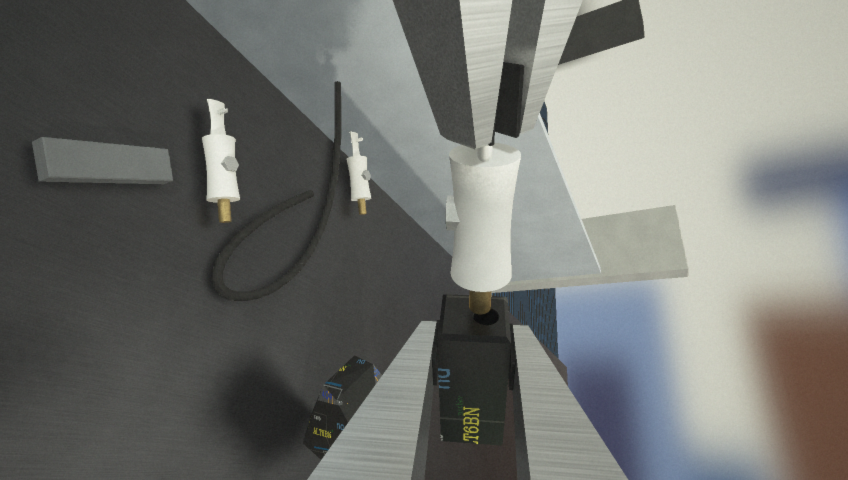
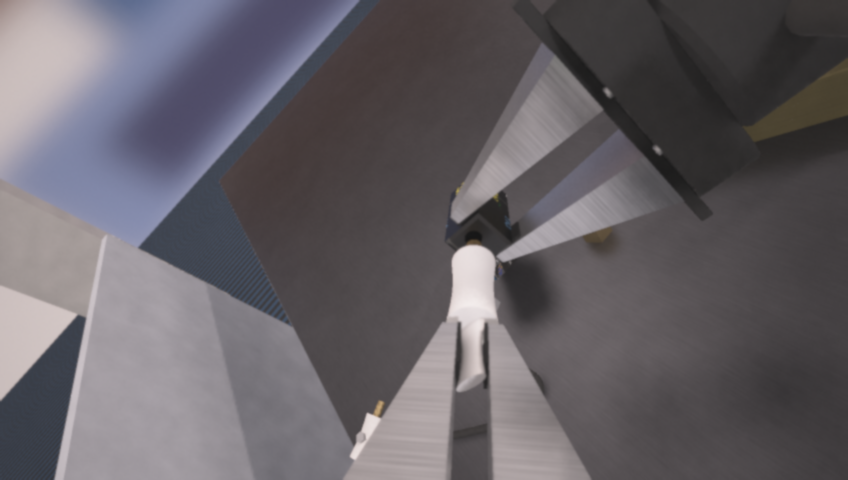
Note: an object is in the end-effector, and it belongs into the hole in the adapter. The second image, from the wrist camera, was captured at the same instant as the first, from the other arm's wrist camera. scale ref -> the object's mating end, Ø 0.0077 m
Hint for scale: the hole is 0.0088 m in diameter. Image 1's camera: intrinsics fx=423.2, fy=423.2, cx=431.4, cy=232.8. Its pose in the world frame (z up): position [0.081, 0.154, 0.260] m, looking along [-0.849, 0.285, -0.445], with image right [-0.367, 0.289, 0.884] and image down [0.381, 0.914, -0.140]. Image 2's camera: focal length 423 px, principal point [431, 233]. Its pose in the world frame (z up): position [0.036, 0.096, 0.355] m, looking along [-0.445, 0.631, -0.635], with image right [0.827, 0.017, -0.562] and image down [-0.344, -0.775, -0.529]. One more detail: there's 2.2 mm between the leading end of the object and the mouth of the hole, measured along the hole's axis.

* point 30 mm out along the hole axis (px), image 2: [472, 274]
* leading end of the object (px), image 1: [479, 307]
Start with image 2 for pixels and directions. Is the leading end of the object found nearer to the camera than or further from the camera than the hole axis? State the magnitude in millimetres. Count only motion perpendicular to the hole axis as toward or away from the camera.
further, 2.9 mm
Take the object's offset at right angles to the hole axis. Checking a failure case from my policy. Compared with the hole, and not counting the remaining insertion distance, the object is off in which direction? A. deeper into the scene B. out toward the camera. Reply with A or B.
A
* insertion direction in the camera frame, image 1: [0.03, 0.86, 0.51]
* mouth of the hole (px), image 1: [485, 316]
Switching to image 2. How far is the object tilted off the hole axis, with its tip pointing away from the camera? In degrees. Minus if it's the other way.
0
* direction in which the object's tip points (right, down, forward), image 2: [0.10, -0.52, 0.85]
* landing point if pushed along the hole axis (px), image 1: [479, 312]
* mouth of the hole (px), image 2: [473, 238]
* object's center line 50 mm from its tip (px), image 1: [483, 177]
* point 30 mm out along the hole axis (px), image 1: [488, 244]
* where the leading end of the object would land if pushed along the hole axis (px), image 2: [474, 243]
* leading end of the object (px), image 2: [474, 245]
